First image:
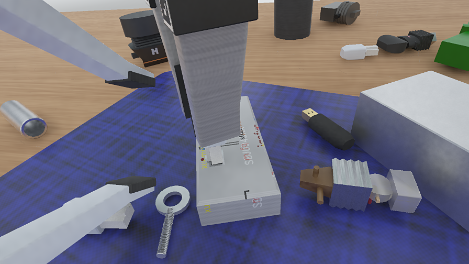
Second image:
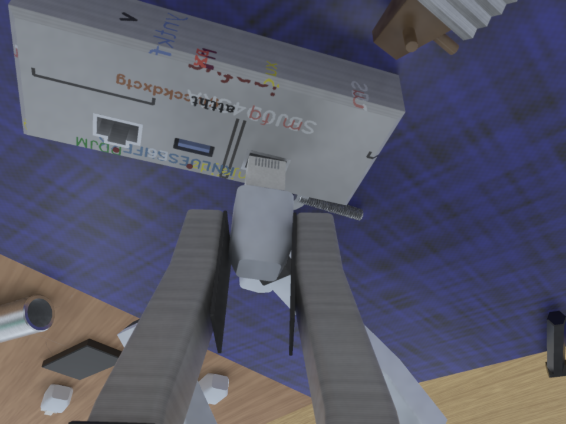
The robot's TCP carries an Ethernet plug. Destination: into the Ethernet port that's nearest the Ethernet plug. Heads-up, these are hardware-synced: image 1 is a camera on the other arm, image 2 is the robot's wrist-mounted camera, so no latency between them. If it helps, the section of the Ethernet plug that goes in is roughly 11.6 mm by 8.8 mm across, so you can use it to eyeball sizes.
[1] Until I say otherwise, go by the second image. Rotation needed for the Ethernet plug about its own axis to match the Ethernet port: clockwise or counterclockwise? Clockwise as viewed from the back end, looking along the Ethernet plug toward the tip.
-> clockwise
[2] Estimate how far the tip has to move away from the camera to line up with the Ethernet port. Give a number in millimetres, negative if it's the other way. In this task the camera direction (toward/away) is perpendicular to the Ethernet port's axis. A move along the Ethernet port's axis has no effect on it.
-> 0
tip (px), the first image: (216, 157)
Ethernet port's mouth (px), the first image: (216, 157)
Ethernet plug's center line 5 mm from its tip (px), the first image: (215, 151)
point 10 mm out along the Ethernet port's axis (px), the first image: (214, 145)
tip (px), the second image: (265, 165)
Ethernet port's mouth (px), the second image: (265, 164)
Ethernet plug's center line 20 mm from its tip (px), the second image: (262, 214)
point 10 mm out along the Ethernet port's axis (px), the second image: (264, 187)
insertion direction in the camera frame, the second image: [0.02, -0.78, 0.63]
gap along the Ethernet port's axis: 0 mm
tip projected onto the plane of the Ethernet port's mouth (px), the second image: (265, 164)
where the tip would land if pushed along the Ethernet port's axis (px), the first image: (216, 157)
